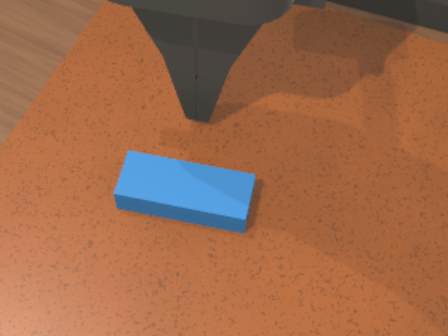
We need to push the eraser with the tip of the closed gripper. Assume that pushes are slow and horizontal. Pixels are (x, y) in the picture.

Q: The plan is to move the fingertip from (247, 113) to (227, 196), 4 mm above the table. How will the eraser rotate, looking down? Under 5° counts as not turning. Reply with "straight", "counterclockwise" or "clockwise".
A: clockwise

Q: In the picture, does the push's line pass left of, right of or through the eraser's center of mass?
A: Right of it

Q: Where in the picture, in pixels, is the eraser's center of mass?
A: (185, 191)

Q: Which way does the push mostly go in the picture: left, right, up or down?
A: down
